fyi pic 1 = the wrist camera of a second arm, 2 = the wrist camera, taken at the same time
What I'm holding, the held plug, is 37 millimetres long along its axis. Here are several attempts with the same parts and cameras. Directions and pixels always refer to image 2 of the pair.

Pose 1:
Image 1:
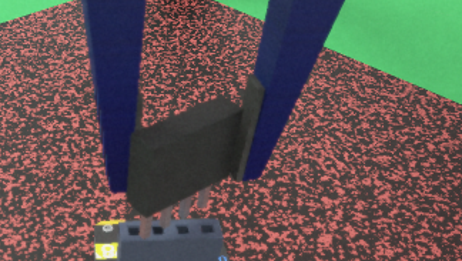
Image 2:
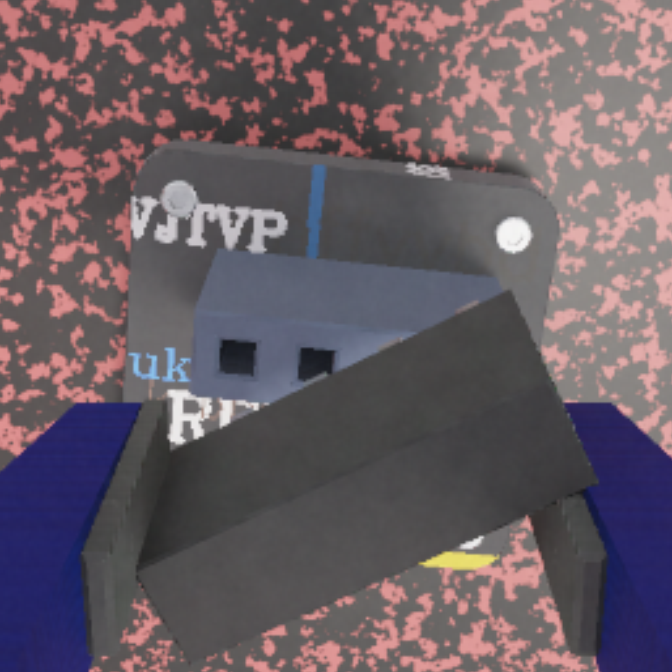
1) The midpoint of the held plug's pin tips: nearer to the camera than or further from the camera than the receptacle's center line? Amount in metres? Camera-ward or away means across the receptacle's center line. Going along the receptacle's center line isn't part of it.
0.0020 m nearer
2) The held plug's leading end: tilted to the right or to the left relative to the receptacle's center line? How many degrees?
0.0°
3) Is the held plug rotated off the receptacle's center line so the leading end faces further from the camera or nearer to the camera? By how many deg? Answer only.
0.0°
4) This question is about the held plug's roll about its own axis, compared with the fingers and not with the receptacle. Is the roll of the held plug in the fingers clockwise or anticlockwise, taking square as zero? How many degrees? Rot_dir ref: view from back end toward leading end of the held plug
26.5° anticlockwise

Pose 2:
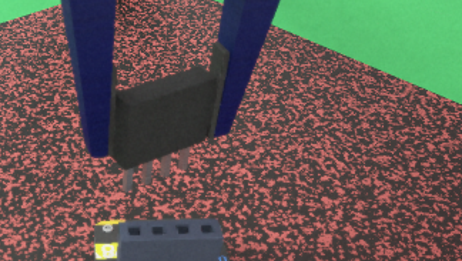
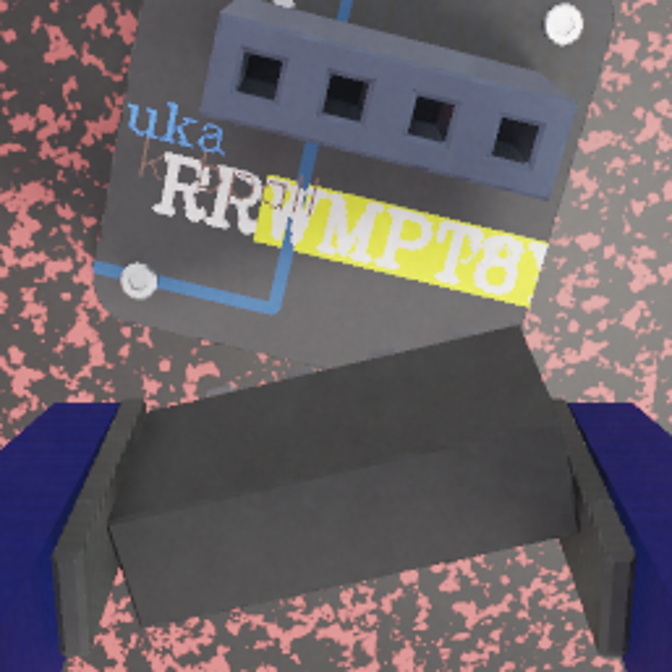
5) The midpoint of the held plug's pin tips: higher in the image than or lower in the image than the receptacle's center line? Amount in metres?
0.0243 m lower
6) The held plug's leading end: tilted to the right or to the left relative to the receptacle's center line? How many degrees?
0.0°
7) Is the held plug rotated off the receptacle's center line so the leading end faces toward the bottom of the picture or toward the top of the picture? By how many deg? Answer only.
0.0°
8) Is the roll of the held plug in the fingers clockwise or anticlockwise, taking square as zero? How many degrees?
13.7° anticlockwise
